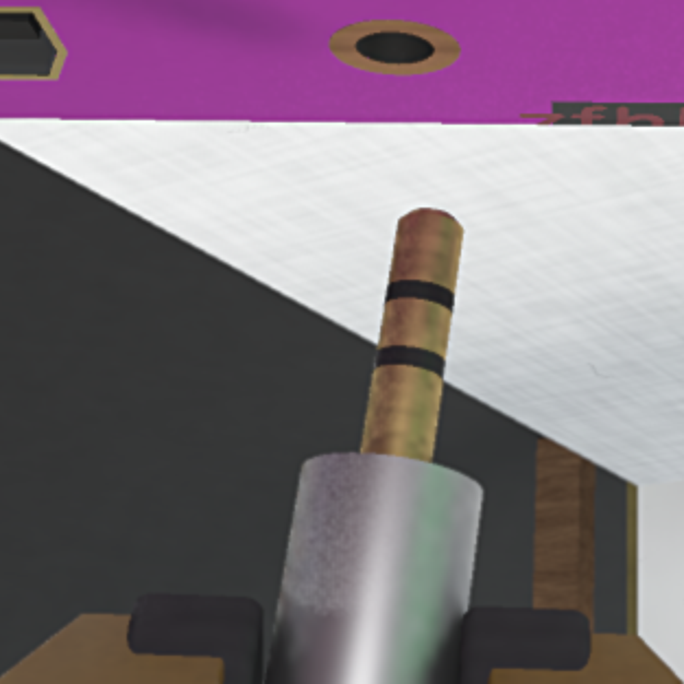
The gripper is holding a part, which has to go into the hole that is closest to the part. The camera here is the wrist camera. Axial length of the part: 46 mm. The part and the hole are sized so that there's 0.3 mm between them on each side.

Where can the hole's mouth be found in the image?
x=394, y=47

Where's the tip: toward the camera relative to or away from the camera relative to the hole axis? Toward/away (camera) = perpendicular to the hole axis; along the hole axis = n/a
away

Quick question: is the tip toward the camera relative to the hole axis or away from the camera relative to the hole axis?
away

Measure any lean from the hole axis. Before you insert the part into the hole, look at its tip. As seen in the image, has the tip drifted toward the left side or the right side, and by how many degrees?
The right side, 5 degrees

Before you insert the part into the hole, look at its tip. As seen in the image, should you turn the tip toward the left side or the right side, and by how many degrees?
The left side, 5 degrees

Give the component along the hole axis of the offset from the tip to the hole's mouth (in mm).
8

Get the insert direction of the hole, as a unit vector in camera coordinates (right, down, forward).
[0.03, -0.91, 0.41]

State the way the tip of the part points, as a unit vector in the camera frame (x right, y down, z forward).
[0.12, -0.87, 0.47]

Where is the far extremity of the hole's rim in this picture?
x=394, y=63

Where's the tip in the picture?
x=432, y=217

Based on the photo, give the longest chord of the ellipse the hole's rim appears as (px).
80

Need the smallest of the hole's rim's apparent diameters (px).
33

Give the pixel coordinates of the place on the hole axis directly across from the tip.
x=386, y=186

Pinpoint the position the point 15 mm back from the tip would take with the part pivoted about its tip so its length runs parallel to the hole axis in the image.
x=417, y=508

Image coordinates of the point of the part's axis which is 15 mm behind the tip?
x=389, y=501

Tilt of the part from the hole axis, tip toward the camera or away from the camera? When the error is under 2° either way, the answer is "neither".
away

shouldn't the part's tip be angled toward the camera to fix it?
yes

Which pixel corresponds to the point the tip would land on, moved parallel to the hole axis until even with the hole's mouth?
x=438, y=83

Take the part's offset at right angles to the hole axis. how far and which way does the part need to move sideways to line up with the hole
2 mm left

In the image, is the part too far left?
No
